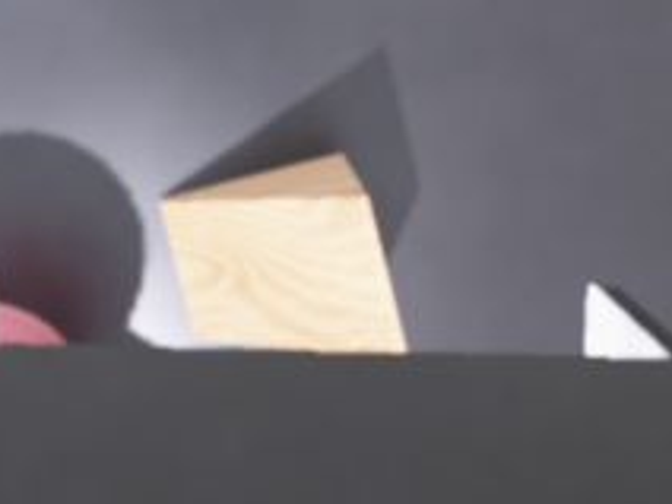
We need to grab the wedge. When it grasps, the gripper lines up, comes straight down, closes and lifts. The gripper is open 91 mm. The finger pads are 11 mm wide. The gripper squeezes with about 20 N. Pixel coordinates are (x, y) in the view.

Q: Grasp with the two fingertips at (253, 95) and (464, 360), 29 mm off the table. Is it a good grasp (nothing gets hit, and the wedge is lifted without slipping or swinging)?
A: No
